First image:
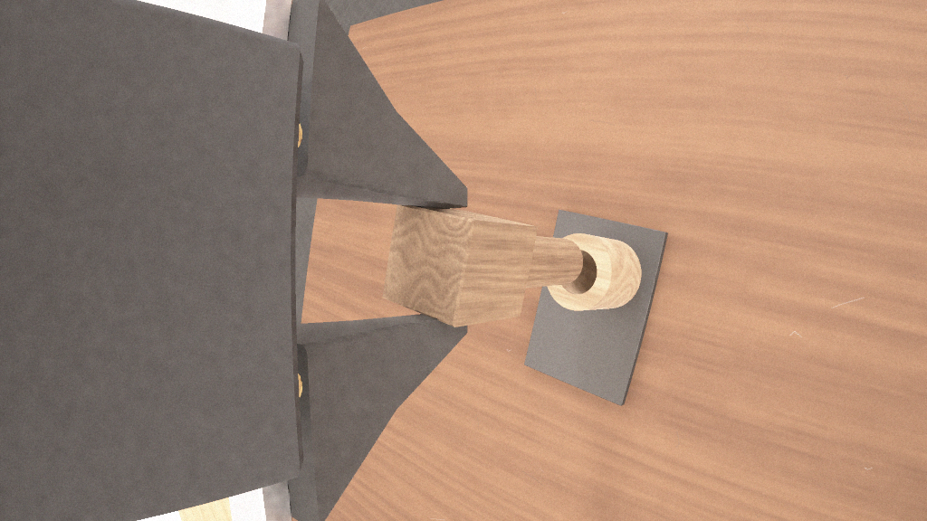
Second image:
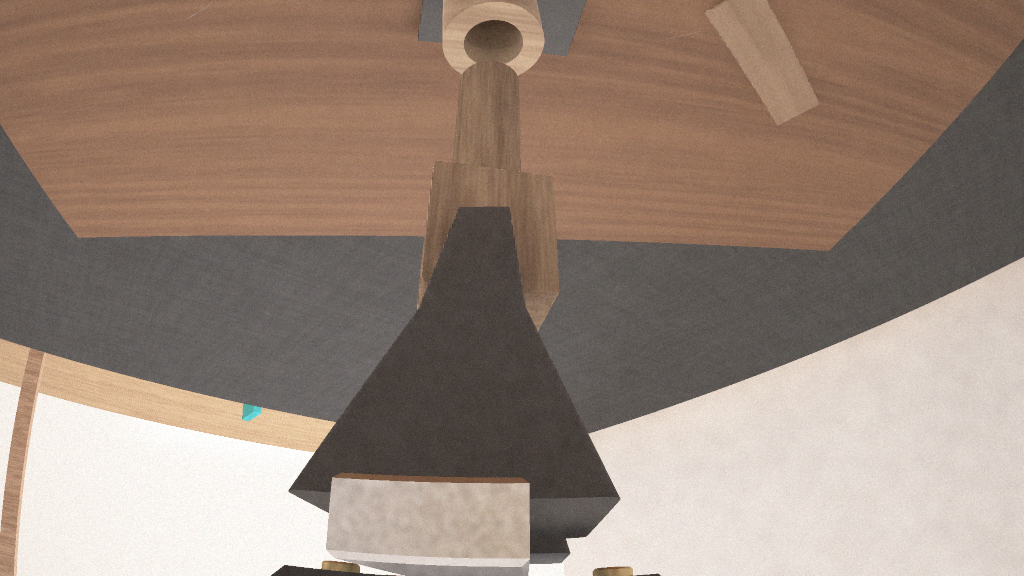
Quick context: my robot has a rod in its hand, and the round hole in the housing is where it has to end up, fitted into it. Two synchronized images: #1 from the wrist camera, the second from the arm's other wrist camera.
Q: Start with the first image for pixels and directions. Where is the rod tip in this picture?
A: [562, 261]
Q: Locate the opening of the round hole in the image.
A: [577, 271]
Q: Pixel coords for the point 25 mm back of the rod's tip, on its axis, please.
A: [521, 261]
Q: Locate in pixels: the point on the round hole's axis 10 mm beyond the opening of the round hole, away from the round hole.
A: [562, 271]
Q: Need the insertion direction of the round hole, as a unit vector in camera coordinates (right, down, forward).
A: [0.68, 0.05, 0.74]
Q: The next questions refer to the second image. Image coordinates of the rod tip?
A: [489, 84]
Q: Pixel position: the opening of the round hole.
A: [493, 43]
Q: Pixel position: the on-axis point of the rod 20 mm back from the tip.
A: [487, 139]
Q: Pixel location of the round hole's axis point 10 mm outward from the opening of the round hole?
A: [495, 67]
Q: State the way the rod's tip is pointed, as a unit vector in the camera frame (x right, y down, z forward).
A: [0.00, -0.86, 0.52]
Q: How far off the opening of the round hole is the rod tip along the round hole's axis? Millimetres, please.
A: 13 mm
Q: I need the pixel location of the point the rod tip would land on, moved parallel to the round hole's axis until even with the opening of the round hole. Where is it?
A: [487, 53]
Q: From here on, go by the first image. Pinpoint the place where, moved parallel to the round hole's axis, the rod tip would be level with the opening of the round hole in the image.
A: [581, 263]
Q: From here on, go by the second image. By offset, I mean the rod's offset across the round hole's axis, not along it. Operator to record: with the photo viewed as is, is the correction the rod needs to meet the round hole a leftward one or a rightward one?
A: Rightward
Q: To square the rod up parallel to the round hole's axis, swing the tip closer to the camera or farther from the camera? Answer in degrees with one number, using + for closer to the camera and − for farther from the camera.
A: +3
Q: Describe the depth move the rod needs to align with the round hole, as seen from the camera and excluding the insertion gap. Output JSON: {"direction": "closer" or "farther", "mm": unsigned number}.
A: {"direction": "closer", "mm": 3}
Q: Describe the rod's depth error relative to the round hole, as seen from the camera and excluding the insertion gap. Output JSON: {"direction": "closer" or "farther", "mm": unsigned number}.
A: {"direction": "farther", "mm": 3}
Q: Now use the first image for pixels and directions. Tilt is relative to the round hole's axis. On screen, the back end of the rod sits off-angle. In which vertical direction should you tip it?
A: Up
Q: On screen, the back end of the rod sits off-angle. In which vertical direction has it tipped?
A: Down
